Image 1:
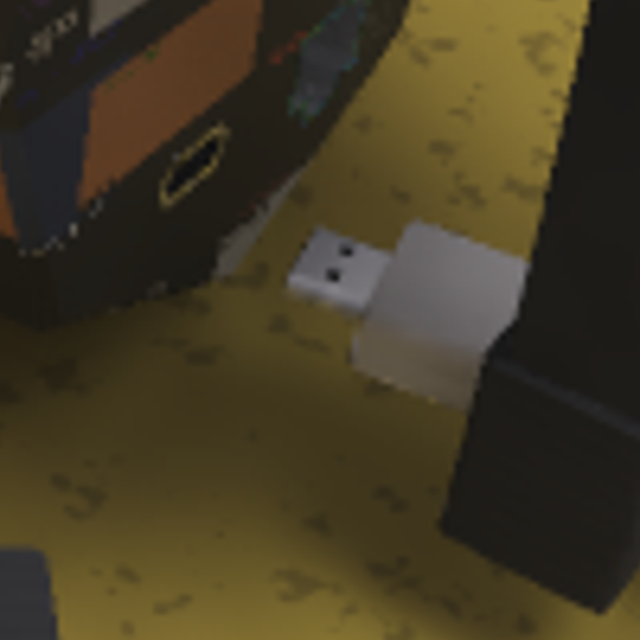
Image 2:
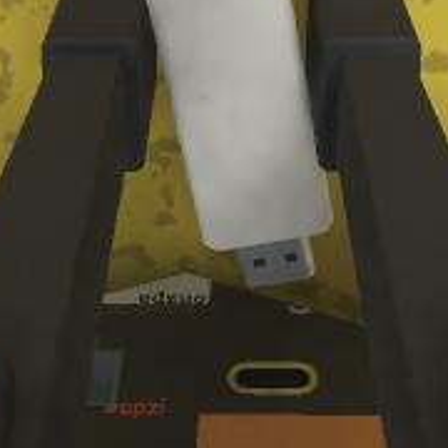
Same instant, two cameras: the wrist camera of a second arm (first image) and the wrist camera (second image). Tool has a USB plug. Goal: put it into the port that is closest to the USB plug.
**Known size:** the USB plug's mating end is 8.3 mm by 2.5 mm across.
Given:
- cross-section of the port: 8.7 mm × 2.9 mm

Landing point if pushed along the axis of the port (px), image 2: [281, 354]
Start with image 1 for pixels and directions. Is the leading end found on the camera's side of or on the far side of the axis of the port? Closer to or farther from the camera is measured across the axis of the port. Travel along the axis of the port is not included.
Far side
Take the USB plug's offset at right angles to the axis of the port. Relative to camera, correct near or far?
Near
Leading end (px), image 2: [279, 277]
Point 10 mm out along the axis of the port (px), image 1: [299, 212]
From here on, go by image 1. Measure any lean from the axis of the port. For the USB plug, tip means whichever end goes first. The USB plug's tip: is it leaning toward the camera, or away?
toward
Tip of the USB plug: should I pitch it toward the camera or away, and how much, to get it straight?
Away, 9.5°
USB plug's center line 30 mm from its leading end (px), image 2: [229, 41]
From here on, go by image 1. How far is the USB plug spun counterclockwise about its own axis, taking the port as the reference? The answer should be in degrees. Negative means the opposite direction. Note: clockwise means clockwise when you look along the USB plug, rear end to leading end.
2.1
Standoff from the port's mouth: 11.2 mm
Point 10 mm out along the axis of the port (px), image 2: [271, 308]
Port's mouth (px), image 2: [272, 378]
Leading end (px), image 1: [299, 260]
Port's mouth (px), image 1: [193, 165]
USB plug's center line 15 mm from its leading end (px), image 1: [472, 327]
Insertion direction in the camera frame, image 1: [-0.78, -0.39, 0.49]
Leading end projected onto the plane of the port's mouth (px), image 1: [181, 206]
